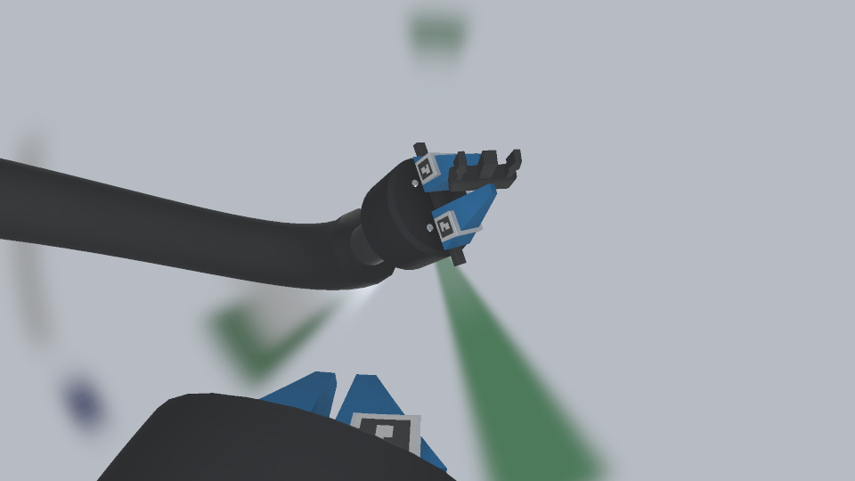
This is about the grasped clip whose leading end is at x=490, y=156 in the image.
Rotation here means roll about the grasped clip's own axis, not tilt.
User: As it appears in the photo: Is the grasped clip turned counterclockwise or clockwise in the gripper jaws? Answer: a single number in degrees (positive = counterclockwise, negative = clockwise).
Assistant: -14

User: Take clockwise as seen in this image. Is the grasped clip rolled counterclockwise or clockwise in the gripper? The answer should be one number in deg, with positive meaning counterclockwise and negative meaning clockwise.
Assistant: -14

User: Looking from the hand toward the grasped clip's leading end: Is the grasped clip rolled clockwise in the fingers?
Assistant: No
